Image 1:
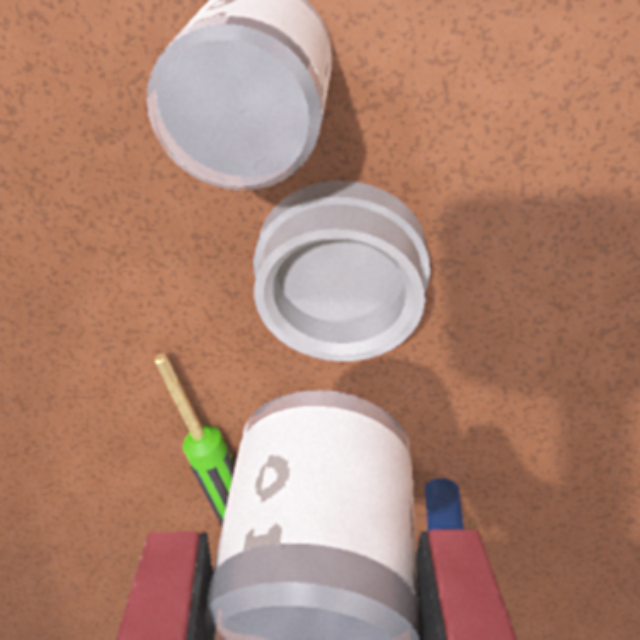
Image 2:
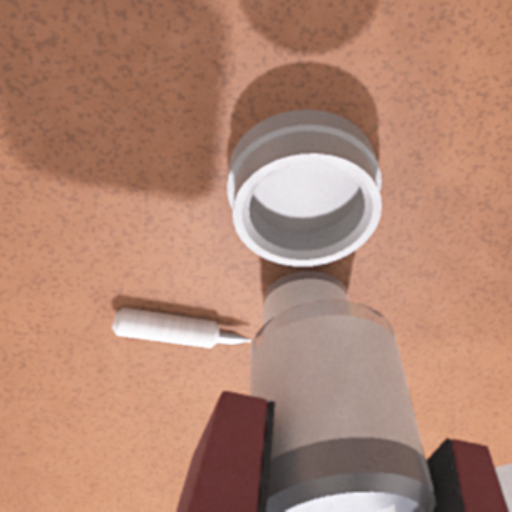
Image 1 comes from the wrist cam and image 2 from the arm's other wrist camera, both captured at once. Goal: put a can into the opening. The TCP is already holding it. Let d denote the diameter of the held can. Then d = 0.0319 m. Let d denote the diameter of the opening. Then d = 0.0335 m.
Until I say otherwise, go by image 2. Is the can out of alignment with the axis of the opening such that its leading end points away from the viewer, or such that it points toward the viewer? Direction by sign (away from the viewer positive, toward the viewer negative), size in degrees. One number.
0
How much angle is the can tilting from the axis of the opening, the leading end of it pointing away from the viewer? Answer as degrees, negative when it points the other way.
0
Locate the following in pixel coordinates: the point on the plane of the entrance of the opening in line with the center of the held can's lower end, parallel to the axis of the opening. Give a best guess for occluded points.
(308, 214)
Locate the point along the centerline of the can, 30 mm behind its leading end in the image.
(339, 485)
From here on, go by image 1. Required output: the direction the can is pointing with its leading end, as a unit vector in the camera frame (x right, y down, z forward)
[0.10, -0.55, 0.83]
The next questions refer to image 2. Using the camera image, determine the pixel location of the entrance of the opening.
(308, 214)
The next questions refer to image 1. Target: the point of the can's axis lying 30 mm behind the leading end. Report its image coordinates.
(312, 603)
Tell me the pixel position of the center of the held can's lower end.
(326, 440)
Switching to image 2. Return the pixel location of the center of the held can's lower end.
(322, 340)
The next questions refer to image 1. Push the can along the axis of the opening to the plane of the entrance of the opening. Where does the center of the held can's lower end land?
(337, 299)
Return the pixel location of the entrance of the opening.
(338, 299)
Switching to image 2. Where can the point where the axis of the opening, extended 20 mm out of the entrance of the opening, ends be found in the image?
(314, 266)
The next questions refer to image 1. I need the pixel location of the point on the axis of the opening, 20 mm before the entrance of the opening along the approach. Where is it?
(333, 357)
